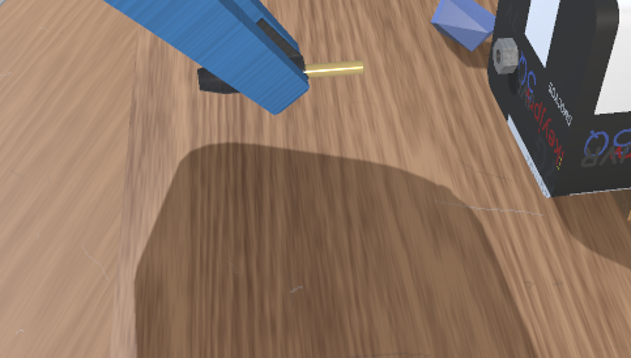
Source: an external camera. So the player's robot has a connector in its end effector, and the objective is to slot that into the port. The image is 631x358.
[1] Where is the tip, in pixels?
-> (364, 66)

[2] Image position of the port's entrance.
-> (498, 56)

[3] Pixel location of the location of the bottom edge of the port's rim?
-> (498, 63)

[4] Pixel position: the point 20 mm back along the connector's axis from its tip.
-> (296, 72)

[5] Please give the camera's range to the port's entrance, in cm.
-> 28.3 cm

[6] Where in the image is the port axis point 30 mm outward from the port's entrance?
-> (402, 64)

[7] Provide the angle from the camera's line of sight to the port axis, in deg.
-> 70.8°

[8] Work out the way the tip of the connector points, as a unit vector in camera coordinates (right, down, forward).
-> [0.98, -0.12, 0.18]

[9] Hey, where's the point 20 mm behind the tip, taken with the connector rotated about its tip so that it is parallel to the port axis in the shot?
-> (296, 72)

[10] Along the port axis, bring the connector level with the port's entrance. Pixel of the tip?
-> (499, 56)

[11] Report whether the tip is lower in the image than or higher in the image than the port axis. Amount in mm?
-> Higher, 0.1 mm
